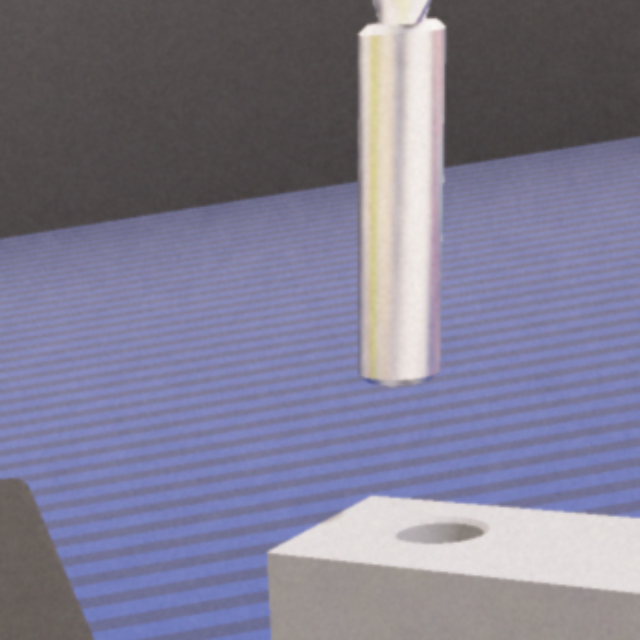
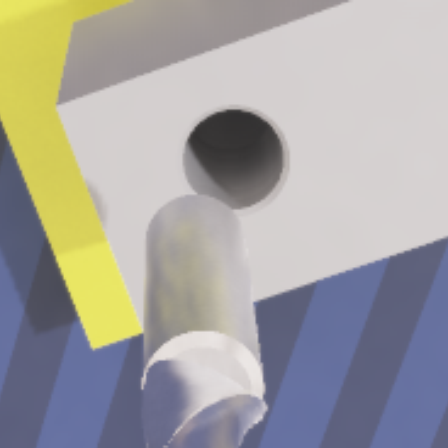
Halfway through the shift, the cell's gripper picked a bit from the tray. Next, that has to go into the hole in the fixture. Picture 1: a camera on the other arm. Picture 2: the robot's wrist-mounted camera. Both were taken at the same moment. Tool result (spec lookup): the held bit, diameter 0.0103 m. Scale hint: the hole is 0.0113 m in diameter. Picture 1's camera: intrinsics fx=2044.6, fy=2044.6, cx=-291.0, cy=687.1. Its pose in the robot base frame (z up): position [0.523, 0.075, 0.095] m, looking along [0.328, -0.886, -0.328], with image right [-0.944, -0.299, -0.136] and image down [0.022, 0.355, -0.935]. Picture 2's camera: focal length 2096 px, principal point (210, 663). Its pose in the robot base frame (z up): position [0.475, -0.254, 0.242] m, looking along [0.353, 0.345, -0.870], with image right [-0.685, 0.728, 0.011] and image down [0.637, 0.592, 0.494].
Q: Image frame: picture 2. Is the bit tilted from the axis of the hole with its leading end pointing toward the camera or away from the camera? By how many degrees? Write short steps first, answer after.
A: Leading end at (195, 241)
50 mm back along its center line: (204, 414)
If it were straight, that would be at (197, 434)
The difference has a component of 19.3 px toward the camera
At about 11.25 px/mm, that's 19.3 / 11.25 = 1.7 mm
Its tail end leans asin(1.7 / 50) = 2° that way, so its leading end points away from the camera
So: Away, 2°

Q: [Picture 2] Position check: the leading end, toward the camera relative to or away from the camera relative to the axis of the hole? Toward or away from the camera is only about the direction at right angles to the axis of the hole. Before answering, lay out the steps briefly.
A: Picture 2: leading end at (195, 241), hole at (233, 161)
Picture 1: leading end at (398, 379), hole at (439, 530)
Let g be the gap along the axis, d the offset away from picture 2's camera, and s the offset to the right in picture 2
s ≈ -4.5 mm
In picture 2 it looks 7.7 mm out along the axis: 0.28 g + 0.96 d + 0.03 s = 7.7
In picture 1 it looks 20.1 mm out along the axis: 0.96 g - 0.21 d - 0.2 s = 20.1
Solving: g = 20.5 mm, d = 2.2 mm
So: Away
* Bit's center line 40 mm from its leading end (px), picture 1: (401, 65)
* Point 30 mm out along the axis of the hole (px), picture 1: (435, 307)
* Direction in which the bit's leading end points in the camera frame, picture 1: [0.10, 0.94, 0.32]
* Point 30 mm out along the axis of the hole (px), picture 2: (239, 248)
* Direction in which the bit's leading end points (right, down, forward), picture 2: [-0.02, -0.46, 0.89]
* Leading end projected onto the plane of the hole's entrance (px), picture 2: (194, 182)
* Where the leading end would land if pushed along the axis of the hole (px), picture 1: (402, 528)

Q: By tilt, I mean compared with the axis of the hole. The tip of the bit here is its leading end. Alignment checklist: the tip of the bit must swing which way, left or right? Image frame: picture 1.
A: right

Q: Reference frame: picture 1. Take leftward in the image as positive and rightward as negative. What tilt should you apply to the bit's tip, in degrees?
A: -2°
